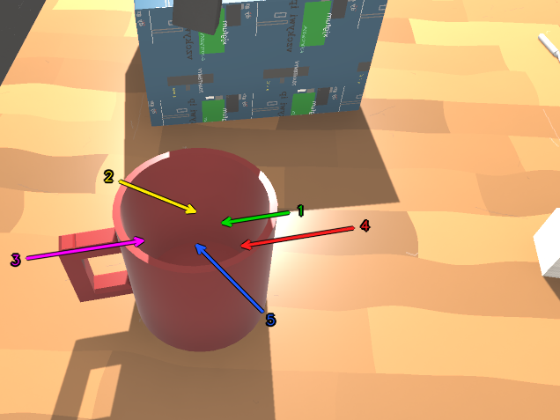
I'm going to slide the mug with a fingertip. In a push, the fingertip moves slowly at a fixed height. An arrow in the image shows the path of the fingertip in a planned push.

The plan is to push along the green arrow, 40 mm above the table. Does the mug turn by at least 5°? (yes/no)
yes
